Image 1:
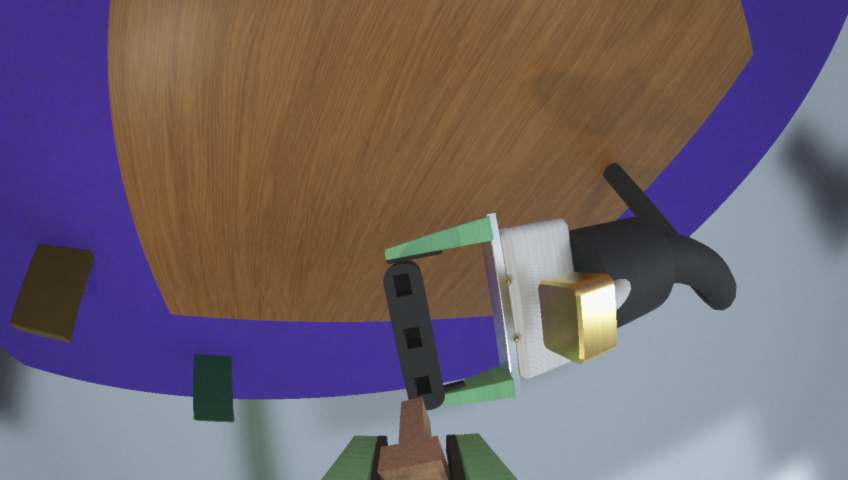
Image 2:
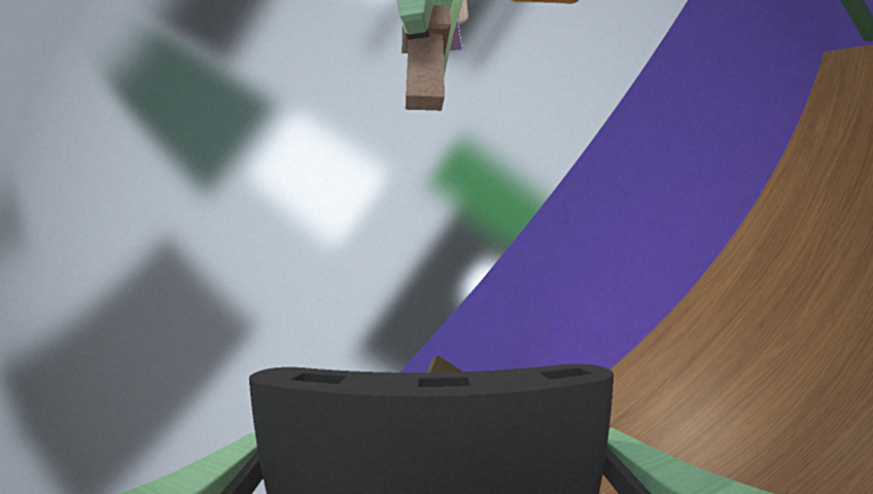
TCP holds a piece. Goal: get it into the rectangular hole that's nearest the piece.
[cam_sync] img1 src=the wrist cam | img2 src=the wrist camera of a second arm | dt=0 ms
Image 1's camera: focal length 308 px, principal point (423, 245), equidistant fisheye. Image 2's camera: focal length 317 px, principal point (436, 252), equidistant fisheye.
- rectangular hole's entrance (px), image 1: (413, 338)
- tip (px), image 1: (415, 411)
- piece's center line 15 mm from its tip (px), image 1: (416, 441)
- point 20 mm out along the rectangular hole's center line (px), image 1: (413, 352)
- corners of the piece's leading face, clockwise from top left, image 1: (401, 401), (421, 396), (430, 421), (410, 425)
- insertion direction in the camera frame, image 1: [-0.03, 0.00, 1.00]
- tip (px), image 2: (424, 103)
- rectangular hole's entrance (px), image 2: (444, 381)
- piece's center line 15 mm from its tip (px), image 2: (424, 59)
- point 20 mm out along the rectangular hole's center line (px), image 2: (443, 282)
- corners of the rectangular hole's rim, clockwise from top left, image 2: (419, 377), (467, 376), (472, 385), (418, 386)
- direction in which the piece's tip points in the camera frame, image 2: [0.01, 0.99, -0.15]
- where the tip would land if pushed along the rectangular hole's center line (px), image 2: (425, 381)
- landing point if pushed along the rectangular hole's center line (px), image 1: (414, 345)
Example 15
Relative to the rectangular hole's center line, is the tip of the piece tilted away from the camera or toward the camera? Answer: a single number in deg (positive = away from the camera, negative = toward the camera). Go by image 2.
0
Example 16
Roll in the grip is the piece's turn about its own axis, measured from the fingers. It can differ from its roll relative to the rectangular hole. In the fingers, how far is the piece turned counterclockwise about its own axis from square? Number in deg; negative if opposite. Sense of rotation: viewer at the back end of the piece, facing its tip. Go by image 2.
15
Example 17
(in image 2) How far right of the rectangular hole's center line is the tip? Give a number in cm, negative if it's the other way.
-0.38
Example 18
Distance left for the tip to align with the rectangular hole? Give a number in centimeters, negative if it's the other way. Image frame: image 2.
-0.38
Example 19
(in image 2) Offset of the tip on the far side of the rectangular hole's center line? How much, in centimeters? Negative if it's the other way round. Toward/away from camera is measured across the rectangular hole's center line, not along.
0.00
